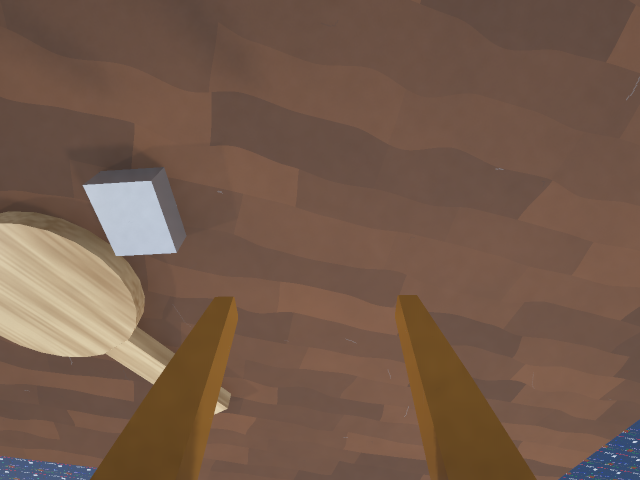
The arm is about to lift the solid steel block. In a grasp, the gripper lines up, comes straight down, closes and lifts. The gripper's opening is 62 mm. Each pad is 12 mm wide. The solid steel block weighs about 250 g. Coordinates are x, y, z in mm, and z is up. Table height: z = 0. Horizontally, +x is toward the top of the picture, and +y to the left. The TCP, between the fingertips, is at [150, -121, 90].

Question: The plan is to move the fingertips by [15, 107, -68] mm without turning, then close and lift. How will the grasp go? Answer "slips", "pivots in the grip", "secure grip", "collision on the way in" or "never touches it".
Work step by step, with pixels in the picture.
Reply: Open fingertips: [54, 193] and [172, 191]
Their height above the table: 22 mm
Way in: clear.
Between the pads: nothing. They close 3 mm short of it.
Answer: never touches it
